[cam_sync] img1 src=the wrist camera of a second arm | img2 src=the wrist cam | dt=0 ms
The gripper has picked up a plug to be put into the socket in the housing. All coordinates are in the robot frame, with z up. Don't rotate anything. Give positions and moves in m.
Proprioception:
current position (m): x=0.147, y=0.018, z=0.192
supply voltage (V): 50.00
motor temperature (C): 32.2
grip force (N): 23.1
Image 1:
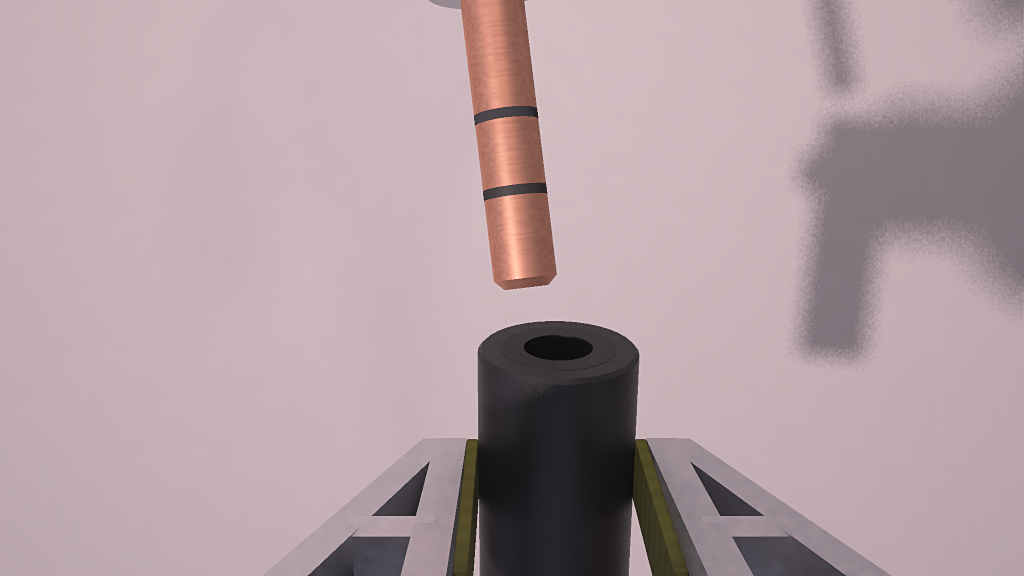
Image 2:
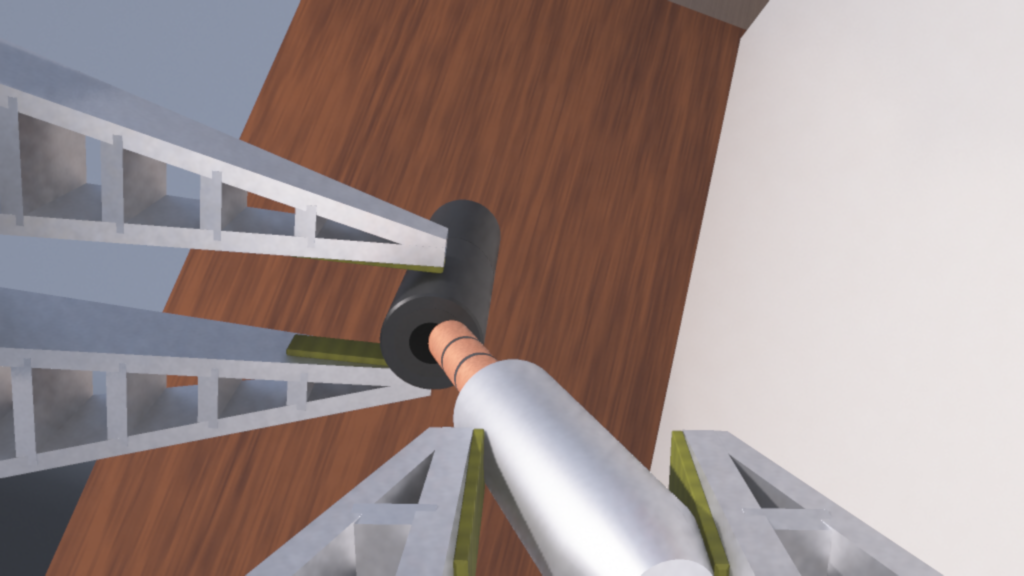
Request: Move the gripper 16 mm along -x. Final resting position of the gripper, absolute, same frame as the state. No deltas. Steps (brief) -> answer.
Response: Now at x=0.147, y=0.018, z=0.192
Move by x=-0.016, y=0.000, z=0.000
x: 0.147 - 0.016 = 0.131
y: 0.018 + 0.000 = 0.018
z: 0.192 + 0.000 = 0.192
Final answer: x=0.131, y=0.018, z=0.192
